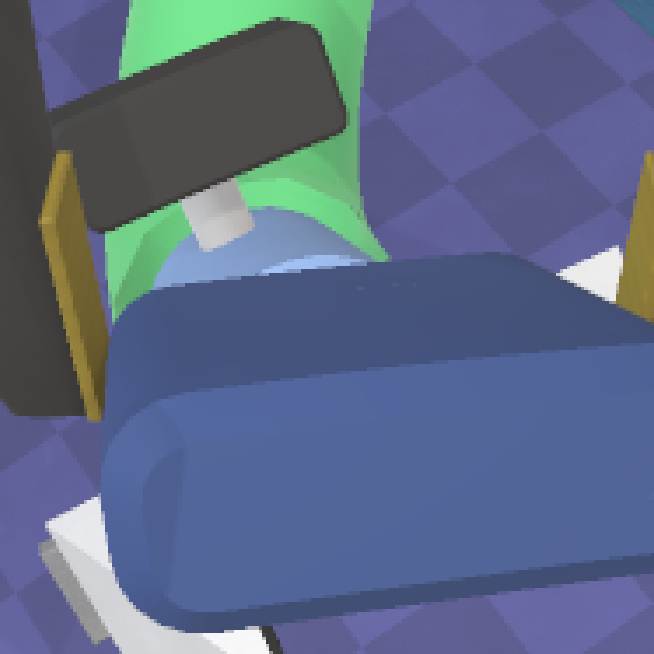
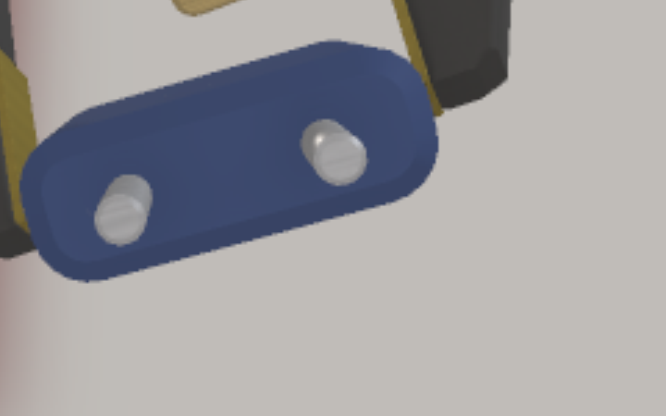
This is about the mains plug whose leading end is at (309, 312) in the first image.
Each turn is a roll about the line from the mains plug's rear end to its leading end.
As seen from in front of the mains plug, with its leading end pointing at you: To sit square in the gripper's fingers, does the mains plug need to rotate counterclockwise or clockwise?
counterclockwise
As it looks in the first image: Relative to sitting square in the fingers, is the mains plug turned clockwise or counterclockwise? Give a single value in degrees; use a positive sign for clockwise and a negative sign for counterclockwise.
-4.5
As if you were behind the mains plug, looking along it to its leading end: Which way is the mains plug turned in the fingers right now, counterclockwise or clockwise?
counterclockwise
